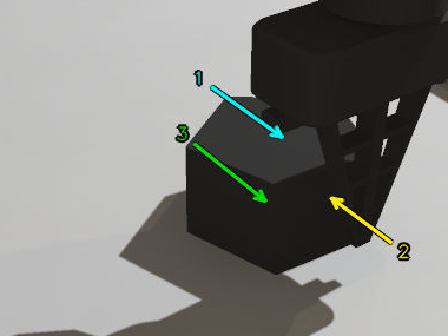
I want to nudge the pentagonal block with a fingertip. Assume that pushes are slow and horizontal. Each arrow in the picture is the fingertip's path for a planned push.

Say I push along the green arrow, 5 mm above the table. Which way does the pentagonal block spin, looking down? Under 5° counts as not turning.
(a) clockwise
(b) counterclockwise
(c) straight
c
